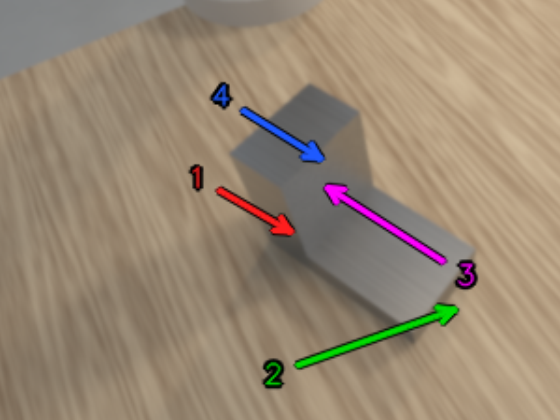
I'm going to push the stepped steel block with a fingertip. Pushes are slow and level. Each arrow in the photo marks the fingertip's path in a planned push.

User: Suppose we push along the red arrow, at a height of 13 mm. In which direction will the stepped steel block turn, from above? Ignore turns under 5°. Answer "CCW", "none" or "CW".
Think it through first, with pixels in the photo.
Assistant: The push goes from (219, 190) to (290, 231).
In the photo, it goes mostly right.
The center of mass is at (336, 205). Projected to the push's height, it's at (339, 217).
The push's line passes below the center of mass.
Pushing right, below the center of mass, turns it counterclockwise.
Answer: CCW
